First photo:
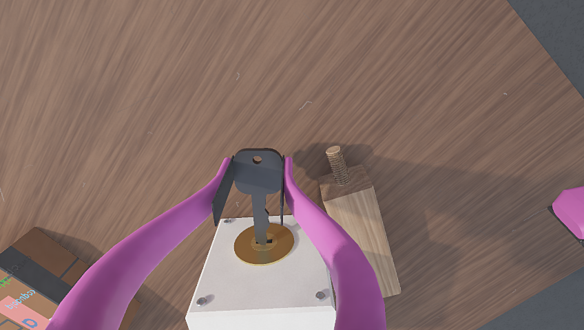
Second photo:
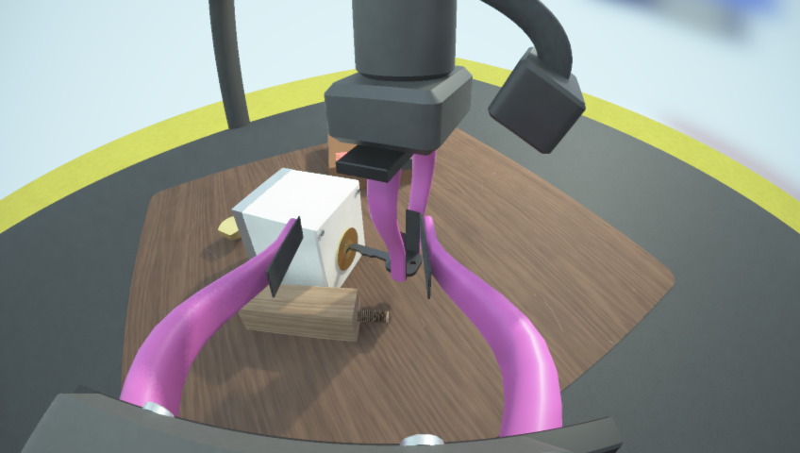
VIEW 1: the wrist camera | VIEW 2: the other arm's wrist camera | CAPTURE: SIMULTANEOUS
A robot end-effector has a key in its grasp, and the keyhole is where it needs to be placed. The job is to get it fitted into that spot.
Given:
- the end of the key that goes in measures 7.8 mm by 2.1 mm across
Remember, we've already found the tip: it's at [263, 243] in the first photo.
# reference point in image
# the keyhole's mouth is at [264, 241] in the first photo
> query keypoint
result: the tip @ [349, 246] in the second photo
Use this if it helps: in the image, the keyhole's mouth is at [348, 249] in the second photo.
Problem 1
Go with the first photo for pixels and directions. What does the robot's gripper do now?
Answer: Swing the key's rear end 3° to the left, pivoting on its tip. Shift the key 2.8 mm further from the camera. Then push it straight in.
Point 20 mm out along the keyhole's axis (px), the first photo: [259, 210]
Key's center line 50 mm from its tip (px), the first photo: [257, 154]
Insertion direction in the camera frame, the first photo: [0.06, 0.89, 0.44]
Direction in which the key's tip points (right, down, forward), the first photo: [0.01, 0.90, 0.44]
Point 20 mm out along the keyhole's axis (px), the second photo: [374, 255]
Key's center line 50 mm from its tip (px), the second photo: [415, 265]
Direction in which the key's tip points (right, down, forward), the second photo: [-0.92, -0.23, 0.32]
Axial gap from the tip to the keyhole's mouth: 1.1 mm
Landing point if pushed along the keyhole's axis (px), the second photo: [347, 246]
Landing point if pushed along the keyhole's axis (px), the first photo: [263, 245]
